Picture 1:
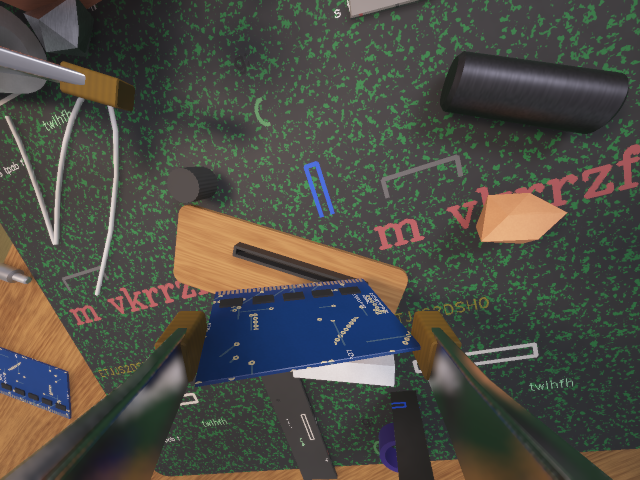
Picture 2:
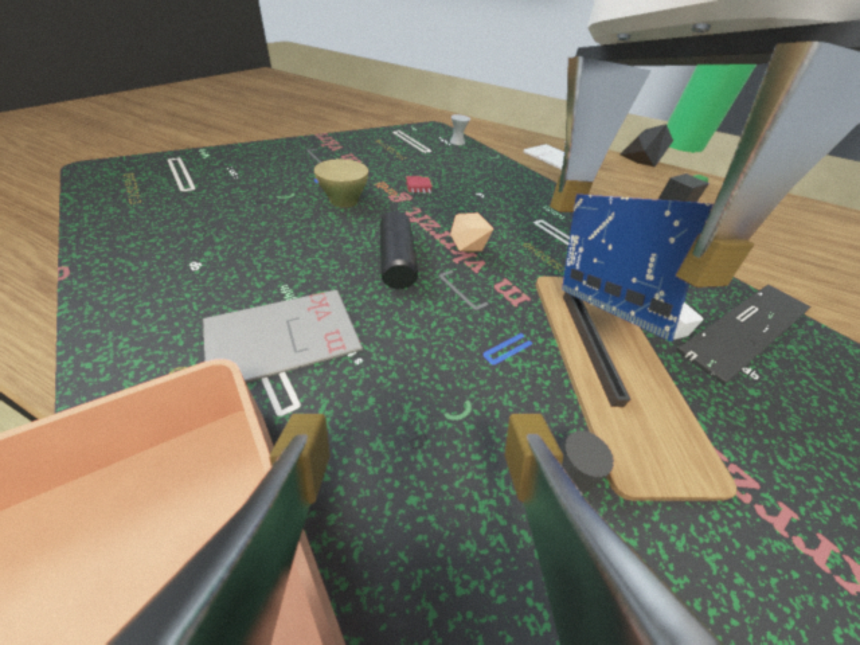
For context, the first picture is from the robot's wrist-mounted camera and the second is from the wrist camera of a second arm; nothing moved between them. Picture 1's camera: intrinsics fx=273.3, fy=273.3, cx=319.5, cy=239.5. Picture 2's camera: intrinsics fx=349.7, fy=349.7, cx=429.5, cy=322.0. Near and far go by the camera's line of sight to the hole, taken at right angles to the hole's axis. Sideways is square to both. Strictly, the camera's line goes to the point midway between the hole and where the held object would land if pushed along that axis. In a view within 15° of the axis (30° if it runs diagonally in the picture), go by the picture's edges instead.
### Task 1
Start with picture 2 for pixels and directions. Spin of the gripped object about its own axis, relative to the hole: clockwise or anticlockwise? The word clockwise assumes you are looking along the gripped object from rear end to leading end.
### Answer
Anticlockwise

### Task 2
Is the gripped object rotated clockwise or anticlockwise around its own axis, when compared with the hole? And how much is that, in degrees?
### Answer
Anticlockwise, 13°
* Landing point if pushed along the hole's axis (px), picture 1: (301, 272)
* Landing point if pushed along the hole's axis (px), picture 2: (593, 333)

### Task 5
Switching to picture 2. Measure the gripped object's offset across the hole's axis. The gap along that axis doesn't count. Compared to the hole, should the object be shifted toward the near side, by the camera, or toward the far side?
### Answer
Toward the near side, 1.3 mm.
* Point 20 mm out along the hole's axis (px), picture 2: (610, 310)
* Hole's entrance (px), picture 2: (594, 336)

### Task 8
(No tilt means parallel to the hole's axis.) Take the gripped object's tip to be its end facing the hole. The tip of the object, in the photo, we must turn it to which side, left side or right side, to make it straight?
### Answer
left
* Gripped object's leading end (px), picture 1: (293, 285)
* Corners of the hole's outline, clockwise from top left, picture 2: (569, 290), (575, 290), (626, 396), (619, 396)
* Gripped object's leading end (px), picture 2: (607, 311)
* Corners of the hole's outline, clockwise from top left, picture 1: (236, 248), (364, 289), (362, 294), (235, 254)
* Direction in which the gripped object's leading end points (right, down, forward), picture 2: [0.00, 0.92, 0.39]
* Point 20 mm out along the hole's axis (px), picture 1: (289, 286)

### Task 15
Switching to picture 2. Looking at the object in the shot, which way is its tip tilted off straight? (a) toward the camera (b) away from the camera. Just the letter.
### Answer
a

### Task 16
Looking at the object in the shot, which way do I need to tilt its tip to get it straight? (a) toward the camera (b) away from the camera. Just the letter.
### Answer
b
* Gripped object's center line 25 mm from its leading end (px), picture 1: (302, 312)
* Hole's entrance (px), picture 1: (298, 271)

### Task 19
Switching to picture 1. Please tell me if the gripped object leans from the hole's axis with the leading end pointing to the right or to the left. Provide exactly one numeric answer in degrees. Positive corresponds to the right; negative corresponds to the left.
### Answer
-21

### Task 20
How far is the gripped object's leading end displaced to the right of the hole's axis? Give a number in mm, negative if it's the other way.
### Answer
1.7

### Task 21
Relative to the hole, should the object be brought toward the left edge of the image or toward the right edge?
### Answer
It should be brought toward the left edge.
